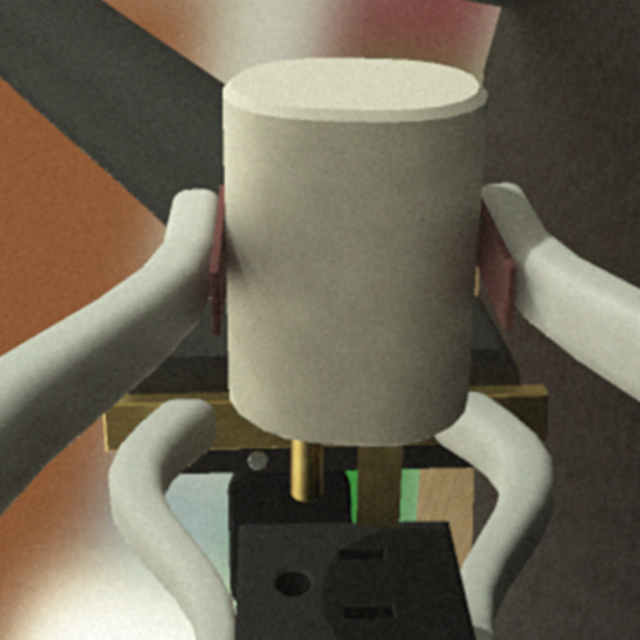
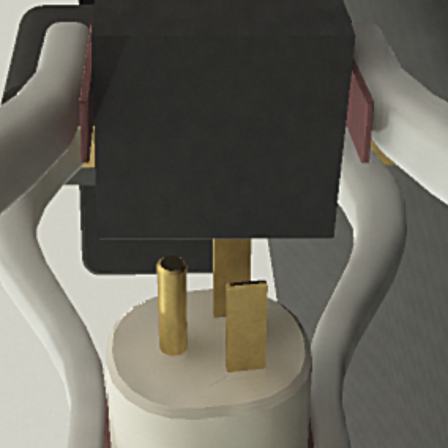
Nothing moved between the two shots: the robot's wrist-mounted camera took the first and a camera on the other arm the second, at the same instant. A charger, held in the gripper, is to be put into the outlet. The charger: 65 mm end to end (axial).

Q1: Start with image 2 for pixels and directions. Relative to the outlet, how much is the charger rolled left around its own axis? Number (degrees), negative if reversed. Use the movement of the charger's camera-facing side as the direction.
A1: -6.6
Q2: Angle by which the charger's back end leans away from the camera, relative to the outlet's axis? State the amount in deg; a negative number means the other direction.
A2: -1.3
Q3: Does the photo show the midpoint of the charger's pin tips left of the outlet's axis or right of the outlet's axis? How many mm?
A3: right, 2.7 mm
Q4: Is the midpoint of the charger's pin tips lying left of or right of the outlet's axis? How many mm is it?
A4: right, 2.7 mm
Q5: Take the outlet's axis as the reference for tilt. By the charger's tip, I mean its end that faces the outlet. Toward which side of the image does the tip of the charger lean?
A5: Left
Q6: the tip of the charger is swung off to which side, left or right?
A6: left
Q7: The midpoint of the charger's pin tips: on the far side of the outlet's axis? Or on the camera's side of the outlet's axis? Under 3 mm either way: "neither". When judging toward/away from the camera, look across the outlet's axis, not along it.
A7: camera's side
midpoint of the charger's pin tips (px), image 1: (345, 497)
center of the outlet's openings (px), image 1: (331, 581)
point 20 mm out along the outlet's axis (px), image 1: (329, 471)
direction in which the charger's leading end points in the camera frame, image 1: [0.01, 0.94, 0.35]
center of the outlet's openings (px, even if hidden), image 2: (192, 182)
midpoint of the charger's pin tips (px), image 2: (207, 259)
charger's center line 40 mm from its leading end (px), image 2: (208, 436)
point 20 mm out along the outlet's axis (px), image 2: (190, 278)
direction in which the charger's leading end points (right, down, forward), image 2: [-0.03, -0.89, -0.46]
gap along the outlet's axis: 11.7 mm
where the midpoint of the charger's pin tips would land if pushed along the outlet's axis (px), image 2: (209, 201)
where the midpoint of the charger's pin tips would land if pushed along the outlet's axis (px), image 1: (345, 559)
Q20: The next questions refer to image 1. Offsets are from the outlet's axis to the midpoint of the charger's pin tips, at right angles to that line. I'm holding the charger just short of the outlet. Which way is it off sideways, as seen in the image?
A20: Right.
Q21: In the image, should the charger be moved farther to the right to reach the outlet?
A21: No
